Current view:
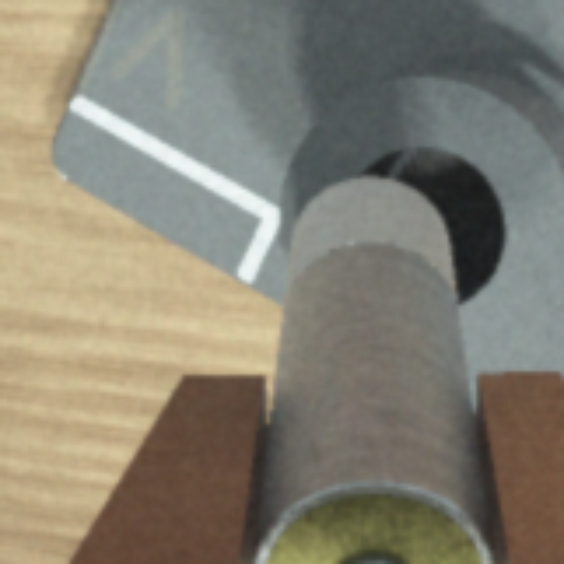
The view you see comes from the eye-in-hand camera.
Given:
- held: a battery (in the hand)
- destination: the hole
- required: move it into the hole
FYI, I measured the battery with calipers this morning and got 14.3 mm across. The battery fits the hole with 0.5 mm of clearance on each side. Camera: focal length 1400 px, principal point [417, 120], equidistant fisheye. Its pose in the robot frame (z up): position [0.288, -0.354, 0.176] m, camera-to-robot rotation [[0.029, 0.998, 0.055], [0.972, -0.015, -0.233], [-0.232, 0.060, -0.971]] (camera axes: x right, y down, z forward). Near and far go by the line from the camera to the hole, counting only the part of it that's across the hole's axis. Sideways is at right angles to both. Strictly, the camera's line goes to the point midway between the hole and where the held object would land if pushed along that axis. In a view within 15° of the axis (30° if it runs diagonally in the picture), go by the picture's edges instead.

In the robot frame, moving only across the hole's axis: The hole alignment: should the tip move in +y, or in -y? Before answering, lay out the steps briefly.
Move down in the image ≈ 0.9 mm, along [0.87, 0.49, 0.00]
Move away from the camera ≈ -4.5 mm, along [0.49, -0.87, 0.00]
y: 0.9 × 0.49 + -4.5 × -0.87 = 4.4 mm
So: +y

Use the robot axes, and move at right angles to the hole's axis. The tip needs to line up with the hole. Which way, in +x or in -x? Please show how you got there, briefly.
Move down in the image ≈ 0.9 mm, along [0.87, 0.49, 0.00]
Move away from the camera ≈ -4.5 mm, along [0.49, -0.87, 0.00]
x: 0.9 × 0.87 + -4.5 × 0.49 = -1.4 mm
So: -x

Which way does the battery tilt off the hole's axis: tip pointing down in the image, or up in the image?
up

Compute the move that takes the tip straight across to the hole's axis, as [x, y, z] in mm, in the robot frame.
[-1.5, 4.4, 0.0]

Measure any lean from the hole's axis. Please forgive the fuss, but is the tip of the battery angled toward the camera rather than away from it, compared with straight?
No

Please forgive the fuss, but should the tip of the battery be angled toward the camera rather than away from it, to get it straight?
Yes

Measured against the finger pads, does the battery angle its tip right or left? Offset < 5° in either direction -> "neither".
neither

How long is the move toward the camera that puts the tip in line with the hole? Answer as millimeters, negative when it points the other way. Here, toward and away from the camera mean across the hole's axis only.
4.5

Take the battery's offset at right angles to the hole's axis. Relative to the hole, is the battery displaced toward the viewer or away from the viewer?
Away from the viewer

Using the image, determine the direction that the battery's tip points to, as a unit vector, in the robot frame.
[-0.25, -0.25, -0.93]
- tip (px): [370, 250]
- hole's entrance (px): [422, 230]
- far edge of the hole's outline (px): [353, 270]
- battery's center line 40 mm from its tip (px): [372, 493]
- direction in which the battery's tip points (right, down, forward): [-0.04, -0.31, 0.95]
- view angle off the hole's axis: 15°
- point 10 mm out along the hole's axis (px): [395, 246]
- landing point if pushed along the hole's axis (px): [377, 246]
